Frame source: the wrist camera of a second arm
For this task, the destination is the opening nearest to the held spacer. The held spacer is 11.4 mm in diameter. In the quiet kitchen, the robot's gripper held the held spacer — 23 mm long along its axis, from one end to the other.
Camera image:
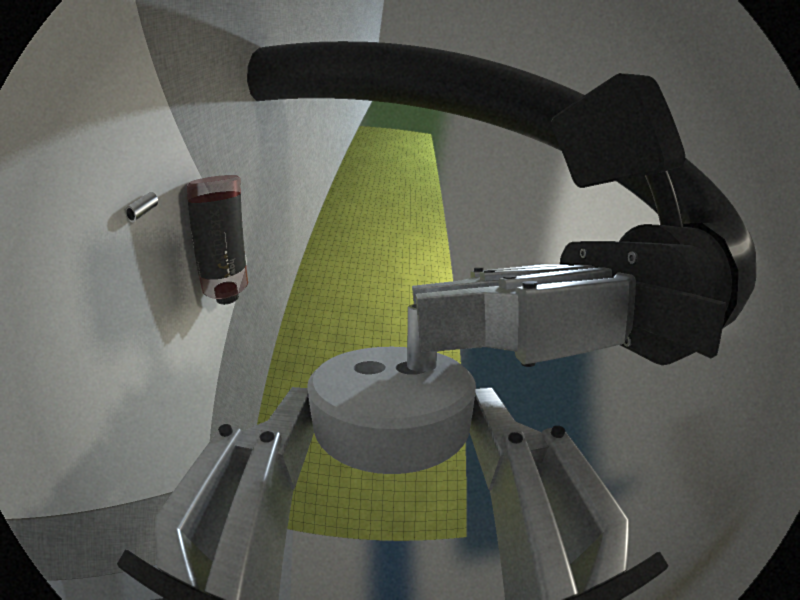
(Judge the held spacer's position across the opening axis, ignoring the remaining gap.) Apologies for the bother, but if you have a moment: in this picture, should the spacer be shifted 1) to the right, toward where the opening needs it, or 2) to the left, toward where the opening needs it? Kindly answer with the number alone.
2
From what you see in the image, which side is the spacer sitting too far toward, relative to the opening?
The right
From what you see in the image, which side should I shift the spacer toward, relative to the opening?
The left
